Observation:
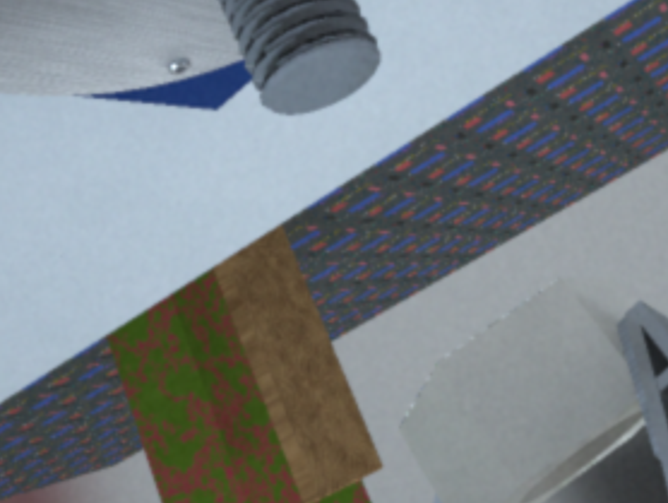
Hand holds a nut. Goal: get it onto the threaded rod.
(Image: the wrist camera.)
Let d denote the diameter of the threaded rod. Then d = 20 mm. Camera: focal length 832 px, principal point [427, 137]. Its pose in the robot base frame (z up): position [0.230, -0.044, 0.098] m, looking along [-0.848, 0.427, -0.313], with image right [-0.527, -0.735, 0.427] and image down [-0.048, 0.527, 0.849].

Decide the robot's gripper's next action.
Tilt the nut's rear end 9 degrees left and 11 degrees to the far side, pivoting on its leading end. Shift the nut 7 mm left and 6 mm to the near side. Then slide it straight on.

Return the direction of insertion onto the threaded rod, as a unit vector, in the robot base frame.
[0.00, 0.00, -1.00]

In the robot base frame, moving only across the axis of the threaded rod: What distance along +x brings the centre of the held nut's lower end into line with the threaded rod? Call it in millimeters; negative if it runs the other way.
+8

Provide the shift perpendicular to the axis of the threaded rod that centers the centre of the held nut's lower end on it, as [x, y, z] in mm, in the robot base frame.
[8.4, 3.4, 0.0]

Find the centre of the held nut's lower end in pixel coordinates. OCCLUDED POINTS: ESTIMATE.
[507, 350]

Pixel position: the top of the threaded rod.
[324, 82]

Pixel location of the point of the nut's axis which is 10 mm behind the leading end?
[550, 411]

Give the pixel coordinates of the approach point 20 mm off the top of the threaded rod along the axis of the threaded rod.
[378, 198]

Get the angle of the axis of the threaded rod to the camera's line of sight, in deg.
65 degrees

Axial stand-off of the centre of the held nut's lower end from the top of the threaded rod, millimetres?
47 mm

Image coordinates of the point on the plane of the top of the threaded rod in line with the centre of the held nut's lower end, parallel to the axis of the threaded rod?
[372, 75]
